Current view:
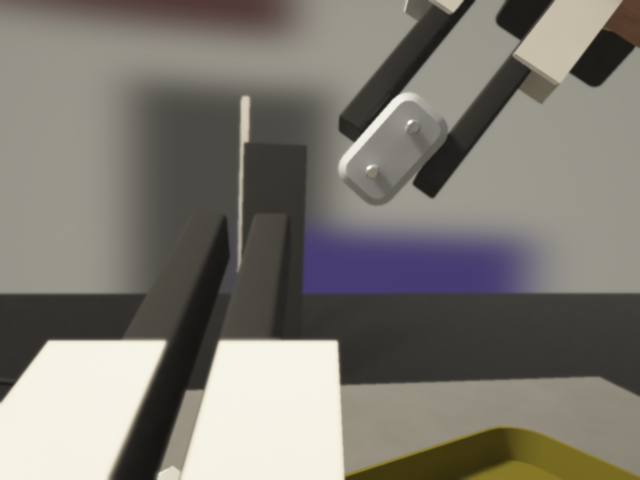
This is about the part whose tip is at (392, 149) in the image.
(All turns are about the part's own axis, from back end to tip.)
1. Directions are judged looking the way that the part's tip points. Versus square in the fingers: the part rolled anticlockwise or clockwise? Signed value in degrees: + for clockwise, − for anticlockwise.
-6.2
